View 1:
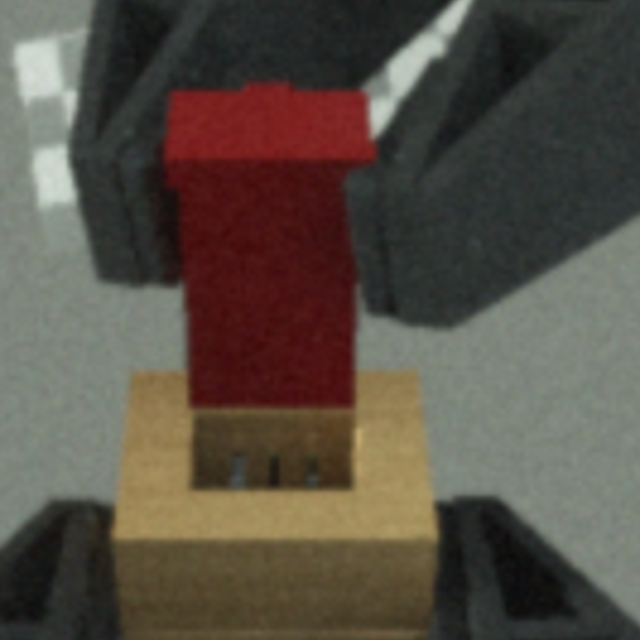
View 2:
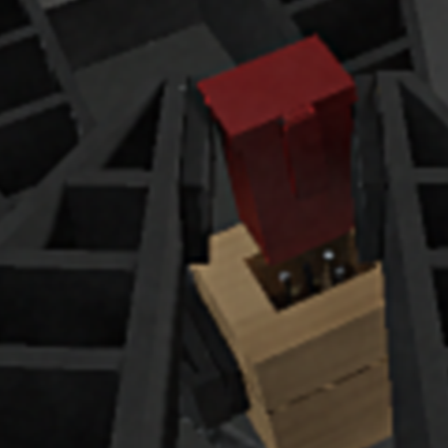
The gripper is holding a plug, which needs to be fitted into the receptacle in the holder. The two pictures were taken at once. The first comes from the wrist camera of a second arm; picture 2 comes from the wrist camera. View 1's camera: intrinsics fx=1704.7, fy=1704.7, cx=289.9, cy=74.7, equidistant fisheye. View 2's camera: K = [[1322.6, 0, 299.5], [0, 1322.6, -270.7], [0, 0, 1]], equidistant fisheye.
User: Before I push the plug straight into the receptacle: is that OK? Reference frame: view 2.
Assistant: Yes. It's lined up and straight, so push it straight in.
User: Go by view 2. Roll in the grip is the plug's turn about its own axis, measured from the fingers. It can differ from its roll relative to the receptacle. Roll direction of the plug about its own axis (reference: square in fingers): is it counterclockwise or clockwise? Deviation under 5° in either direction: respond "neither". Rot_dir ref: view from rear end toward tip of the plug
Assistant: Counterclockwise
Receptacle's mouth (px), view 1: (274, 450)
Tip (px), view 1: (271, 375)
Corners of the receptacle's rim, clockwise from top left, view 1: (192, 411), (356, 410), (361, 490), (188, 491)
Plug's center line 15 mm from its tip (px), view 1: (270, 178)
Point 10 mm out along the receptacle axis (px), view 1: (274, 331)
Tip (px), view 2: (303, 222)
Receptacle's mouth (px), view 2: (309, 263)
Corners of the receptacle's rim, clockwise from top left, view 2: (243, 259), (341, 216), (378, 267), (276, 313)
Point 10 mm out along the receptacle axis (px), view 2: (296, 198)
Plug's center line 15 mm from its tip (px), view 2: (281, 114)
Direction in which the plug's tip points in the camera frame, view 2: [0.14, 0.88, 0.45]
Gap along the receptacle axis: 6 mm
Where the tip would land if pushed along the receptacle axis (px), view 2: (311, 263)
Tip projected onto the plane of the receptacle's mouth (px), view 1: (271, 449)
